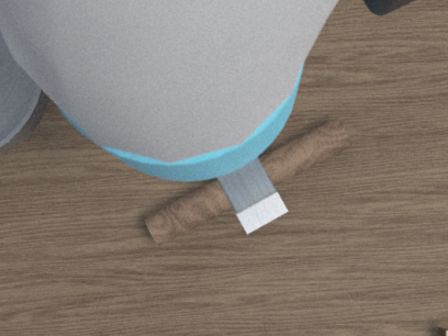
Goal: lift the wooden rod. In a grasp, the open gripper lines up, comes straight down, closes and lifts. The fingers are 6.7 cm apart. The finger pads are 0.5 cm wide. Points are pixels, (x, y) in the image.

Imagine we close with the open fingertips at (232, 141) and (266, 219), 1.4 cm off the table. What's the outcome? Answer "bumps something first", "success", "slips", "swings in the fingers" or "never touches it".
success
